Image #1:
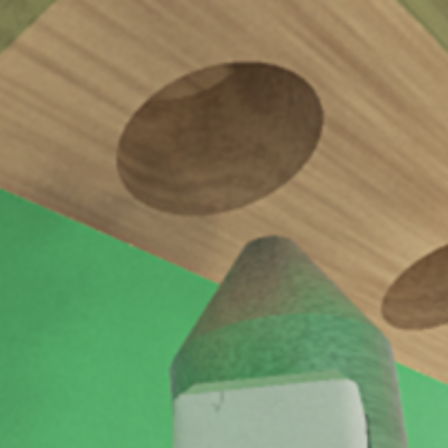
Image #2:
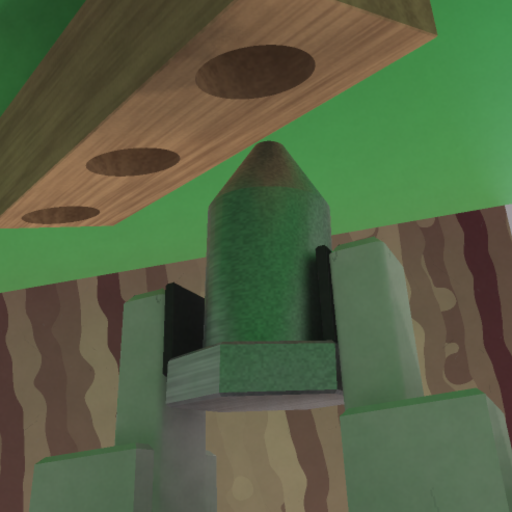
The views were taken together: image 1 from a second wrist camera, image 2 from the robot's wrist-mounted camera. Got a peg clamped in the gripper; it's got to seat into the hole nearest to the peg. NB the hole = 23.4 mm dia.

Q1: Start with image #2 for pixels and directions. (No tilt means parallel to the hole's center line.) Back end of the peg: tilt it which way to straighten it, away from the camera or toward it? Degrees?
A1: Away from the camera, 12°
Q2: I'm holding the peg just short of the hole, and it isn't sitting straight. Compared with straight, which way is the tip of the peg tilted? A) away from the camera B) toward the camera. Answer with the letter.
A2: A
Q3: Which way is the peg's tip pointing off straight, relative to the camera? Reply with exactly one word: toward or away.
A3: away
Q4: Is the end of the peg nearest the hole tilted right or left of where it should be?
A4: right
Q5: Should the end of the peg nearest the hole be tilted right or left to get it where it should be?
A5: left
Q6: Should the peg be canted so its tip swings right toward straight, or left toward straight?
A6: Left
